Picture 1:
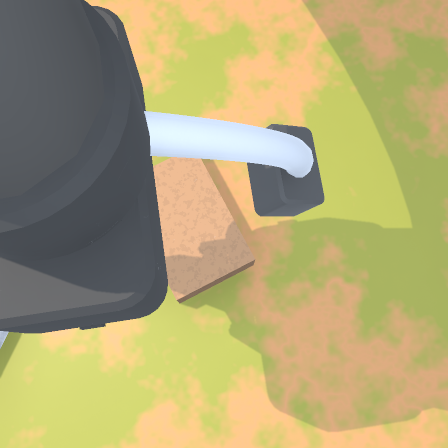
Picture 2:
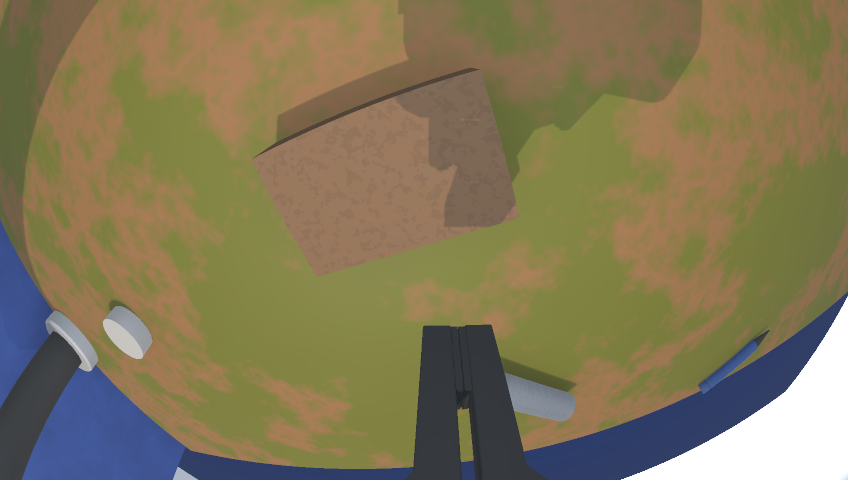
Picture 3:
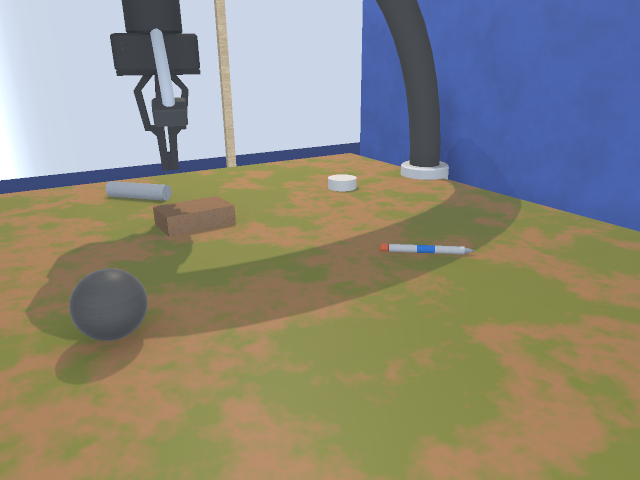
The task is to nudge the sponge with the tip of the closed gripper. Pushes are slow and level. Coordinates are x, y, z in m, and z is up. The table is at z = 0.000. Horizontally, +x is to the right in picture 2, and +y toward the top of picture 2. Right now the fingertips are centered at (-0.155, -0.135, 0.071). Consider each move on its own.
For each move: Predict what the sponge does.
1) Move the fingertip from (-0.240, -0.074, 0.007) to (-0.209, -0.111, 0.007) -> It slides, and turns counterclockwise by about 30° (seen from above).
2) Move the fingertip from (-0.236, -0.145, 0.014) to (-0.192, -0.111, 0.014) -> It slides along with almost no turn.
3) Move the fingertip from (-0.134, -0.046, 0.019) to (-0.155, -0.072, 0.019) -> It slides along with almost no turn.
